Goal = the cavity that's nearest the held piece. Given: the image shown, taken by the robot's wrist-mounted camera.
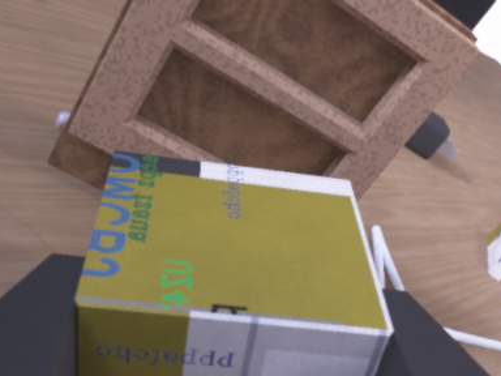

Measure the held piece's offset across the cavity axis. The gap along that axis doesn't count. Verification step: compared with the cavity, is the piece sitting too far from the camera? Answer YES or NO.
NO
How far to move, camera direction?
3.7 mm away from the camera.
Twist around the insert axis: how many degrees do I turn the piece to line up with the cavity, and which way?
24°, clockwise
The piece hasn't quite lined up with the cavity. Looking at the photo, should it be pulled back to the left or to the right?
It should be pulled back to the right.
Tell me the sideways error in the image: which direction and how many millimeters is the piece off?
Left, 4.3 mm
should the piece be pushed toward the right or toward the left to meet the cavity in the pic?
toward the right
